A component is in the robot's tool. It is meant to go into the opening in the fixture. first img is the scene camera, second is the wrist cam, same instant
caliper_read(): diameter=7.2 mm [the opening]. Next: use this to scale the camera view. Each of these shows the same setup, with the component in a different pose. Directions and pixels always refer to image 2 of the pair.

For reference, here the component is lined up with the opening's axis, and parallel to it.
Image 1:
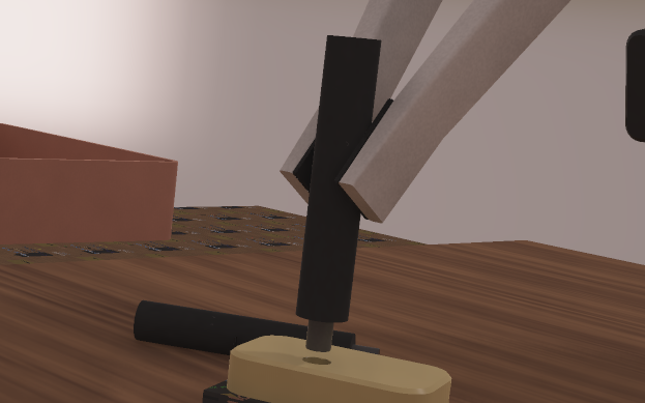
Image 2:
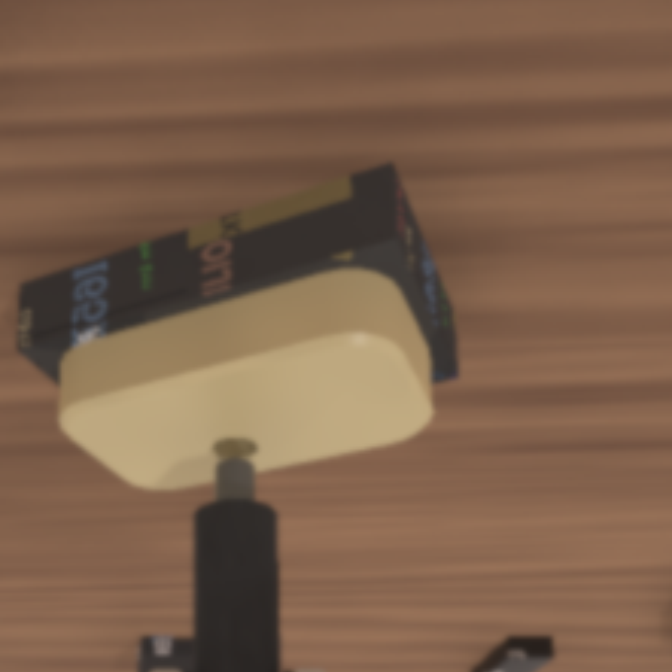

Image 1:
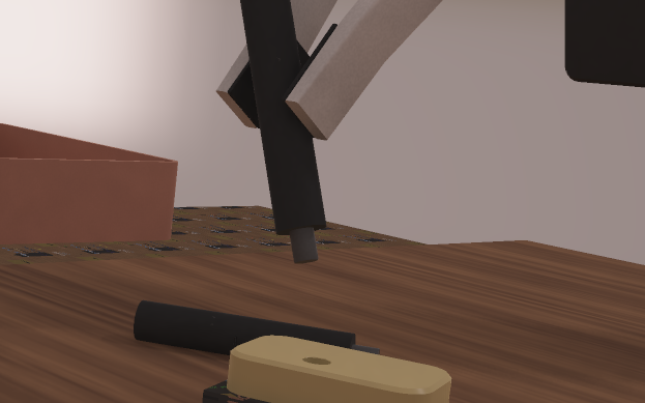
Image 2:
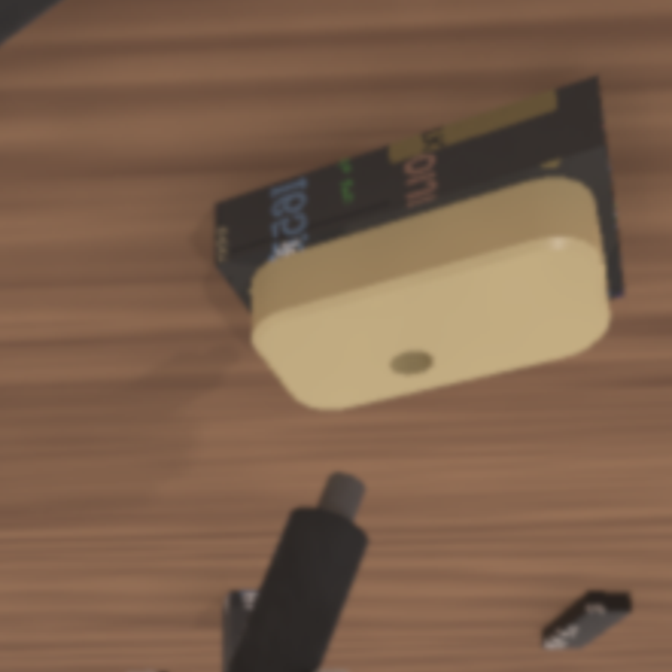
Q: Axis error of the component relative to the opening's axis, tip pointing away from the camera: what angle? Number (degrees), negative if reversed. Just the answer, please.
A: +3.7
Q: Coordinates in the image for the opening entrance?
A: [411, 363]
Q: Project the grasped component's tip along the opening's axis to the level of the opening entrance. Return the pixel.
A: [342, 350]
